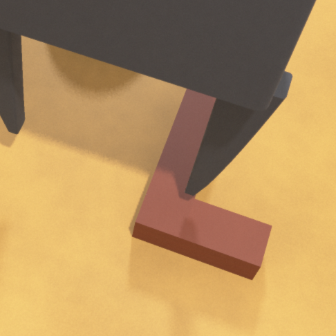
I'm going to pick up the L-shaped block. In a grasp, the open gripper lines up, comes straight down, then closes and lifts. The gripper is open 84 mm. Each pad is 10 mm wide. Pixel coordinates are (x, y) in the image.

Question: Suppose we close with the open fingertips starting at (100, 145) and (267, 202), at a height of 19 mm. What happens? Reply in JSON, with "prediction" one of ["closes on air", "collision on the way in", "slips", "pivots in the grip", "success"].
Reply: {"prediction": "closes on air"}
